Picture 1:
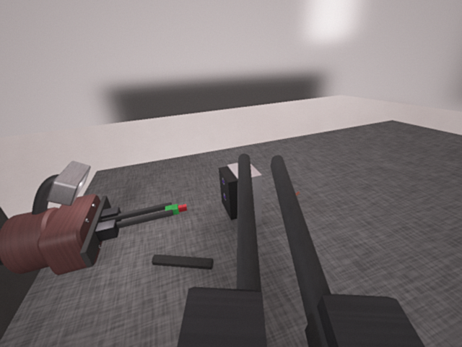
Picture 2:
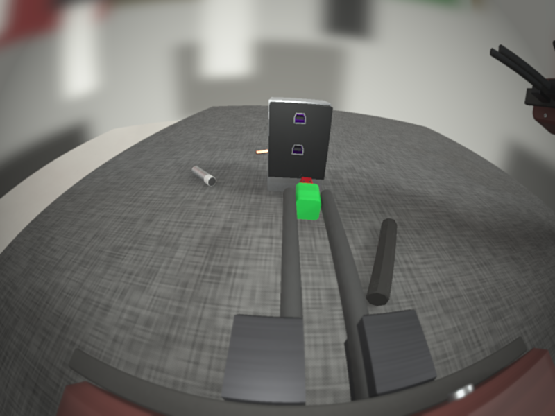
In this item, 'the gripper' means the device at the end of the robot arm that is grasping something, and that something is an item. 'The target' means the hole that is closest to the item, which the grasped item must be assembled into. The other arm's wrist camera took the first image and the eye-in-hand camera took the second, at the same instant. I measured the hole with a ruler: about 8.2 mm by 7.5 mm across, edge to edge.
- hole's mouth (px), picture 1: [224, 196]
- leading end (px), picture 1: [186, 207]
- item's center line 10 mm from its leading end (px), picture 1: [179, 208]
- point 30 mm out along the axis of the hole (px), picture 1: [205, 200]
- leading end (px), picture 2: [306, 182]
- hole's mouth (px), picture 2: [297, 149]
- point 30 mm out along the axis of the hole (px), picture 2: [299, 162]
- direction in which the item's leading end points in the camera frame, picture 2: [0.08, -0.55, 0.83]
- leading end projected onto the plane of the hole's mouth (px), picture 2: [300, 151]
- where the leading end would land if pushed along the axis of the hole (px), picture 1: [225, 198]

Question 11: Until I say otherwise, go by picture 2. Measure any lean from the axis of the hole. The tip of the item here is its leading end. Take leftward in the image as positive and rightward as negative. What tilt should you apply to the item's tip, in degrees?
3°

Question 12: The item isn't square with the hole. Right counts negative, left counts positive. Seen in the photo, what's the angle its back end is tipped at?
3°

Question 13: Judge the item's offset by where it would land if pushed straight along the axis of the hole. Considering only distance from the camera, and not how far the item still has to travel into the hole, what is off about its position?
It is too far from the camera

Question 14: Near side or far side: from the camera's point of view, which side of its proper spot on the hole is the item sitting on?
Far side

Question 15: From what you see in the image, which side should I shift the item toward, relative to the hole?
The left

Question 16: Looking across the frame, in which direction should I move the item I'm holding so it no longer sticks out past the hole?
To the left.
